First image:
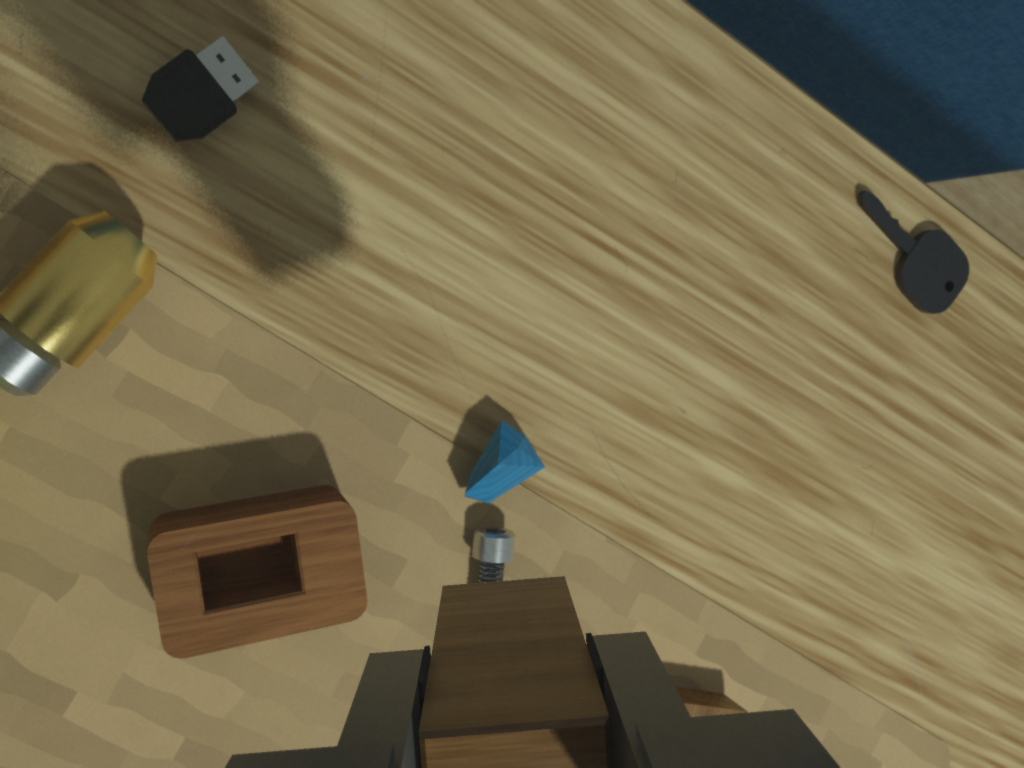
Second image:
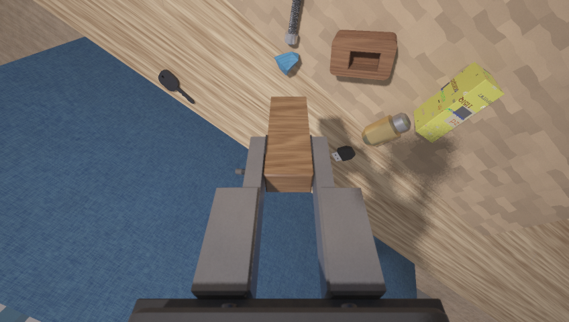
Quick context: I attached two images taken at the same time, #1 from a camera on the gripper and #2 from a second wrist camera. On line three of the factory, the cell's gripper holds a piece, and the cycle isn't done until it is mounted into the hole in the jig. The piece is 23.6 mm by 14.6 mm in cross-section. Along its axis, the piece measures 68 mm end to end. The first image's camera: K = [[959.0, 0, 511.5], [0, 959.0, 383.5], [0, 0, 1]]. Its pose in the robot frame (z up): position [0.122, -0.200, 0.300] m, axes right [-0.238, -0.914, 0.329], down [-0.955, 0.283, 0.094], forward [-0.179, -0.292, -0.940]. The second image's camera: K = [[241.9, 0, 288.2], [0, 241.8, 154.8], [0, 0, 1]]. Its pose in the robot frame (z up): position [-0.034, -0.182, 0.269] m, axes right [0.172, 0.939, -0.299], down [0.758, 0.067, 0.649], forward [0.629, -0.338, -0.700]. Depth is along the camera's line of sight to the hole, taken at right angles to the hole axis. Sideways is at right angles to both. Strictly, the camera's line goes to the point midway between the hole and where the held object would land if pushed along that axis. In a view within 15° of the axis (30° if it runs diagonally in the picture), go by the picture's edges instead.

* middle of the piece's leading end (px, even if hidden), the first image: (506, 616)
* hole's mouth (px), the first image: (250, 572)
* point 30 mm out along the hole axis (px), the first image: (259, 609)
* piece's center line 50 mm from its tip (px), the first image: (514, 722)
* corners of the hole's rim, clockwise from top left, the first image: (195, 552), (294, 534), (302, 591), (204, 612)
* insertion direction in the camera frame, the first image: [-0.33, -0.09, 0.94]
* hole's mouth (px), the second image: (363, 62)
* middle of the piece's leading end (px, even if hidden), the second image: (288, 105)
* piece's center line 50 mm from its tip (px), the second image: (288, 157)
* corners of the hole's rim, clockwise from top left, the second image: (350, 51), (380, 53), (376, 72), (348, 69)
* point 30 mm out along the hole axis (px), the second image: (360, 76)
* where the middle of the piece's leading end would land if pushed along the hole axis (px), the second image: (313, 62)
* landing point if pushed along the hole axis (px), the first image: (413, 524)

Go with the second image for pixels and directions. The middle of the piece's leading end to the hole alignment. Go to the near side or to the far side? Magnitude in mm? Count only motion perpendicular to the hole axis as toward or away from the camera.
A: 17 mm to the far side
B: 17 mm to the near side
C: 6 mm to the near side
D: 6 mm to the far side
B

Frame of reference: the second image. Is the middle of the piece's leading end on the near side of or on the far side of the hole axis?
far side

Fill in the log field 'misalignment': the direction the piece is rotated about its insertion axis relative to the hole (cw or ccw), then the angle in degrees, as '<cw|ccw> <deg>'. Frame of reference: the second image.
cw 3

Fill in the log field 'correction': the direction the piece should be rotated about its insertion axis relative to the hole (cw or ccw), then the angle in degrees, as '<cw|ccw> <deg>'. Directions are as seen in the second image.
ccw 3

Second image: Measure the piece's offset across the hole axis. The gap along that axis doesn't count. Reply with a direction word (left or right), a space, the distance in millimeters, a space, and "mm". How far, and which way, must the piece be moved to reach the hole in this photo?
right 41 mm

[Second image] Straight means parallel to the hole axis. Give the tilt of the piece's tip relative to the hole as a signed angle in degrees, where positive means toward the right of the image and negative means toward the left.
-18°

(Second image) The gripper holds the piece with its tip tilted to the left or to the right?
The tip is tilted to the left.
